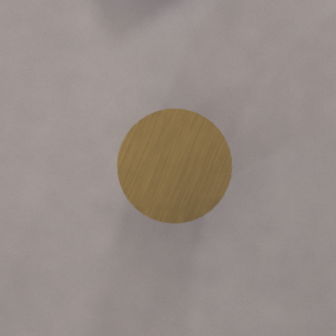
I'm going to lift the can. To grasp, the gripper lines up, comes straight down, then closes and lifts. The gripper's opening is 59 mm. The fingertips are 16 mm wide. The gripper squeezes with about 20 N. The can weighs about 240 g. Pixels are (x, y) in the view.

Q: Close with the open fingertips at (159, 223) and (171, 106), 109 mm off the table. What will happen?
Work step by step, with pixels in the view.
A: Way in: clear.
The fingers overlap it by 25 mm from their tips.
Width at the pads: 52 mm
Once gripped, the pads press on it head-on.
Weight: about 240 g
Center of mass: (174, 165), 5 mm horizontally from the middle of where it's gripped
The pads can hold that.
Answer: It's held firmly, and lifts cleanly.
